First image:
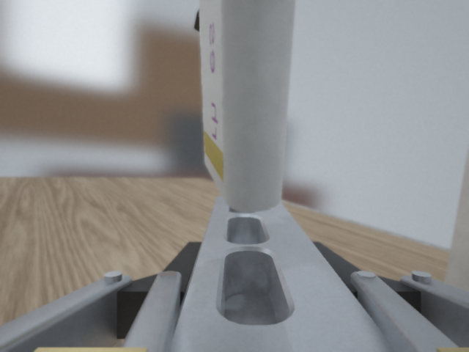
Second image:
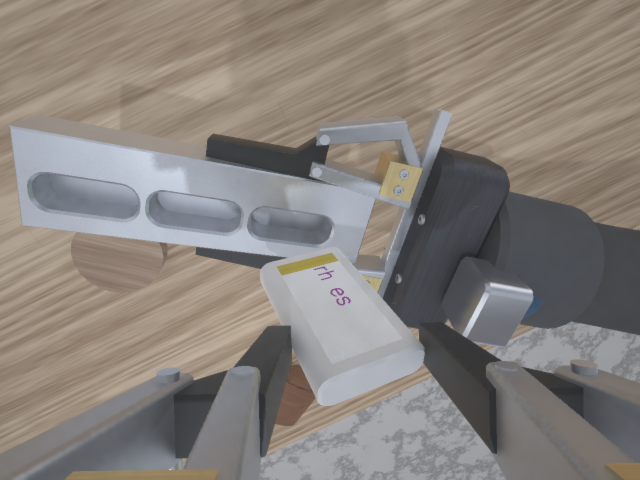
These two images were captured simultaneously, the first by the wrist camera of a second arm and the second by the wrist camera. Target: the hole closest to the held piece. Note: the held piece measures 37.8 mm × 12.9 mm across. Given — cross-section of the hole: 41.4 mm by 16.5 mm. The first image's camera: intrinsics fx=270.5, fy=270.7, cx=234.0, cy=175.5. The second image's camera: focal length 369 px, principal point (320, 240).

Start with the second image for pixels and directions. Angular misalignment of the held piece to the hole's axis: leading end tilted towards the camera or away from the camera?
Towards
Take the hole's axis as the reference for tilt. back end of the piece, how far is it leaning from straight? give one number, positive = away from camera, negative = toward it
+5°
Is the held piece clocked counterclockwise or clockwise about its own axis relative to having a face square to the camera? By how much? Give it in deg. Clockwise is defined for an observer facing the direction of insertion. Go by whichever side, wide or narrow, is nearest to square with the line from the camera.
Clockwise, 25°
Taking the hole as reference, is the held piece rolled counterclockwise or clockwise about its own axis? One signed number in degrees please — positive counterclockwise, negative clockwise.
15
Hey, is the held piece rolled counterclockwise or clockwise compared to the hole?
Counterclockwise
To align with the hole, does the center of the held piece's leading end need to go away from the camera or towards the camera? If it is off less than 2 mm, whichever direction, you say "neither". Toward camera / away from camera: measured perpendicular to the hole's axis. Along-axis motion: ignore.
Towards
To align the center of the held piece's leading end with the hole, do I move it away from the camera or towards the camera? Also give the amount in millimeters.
Towards, 4.9 mm
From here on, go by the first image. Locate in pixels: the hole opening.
(251, 275)
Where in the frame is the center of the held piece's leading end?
(236, 180)
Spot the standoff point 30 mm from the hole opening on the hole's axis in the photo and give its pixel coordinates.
(252, 172)
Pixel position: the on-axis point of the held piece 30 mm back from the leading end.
(237, 60)
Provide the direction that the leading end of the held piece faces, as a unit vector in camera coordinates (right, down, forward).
[0.00, 0.93, 0.36]
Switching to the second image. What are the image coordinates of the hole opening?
(292, 227)
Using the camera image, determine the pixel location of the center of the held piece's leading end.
(301, 265)
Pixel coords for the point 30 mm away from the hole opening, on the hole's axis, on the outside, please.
(298, 258)
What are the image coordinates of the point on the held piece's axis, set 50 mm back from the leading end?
(354, 345)
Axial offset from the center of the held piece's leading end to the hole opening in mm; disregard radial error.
28.2 mm
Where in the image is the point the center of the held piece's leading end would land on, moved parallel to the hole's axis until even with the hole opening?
(294, 236)
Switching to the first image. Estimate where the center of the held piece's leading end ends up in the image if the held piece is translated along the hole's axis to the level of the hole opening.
(236, 278)
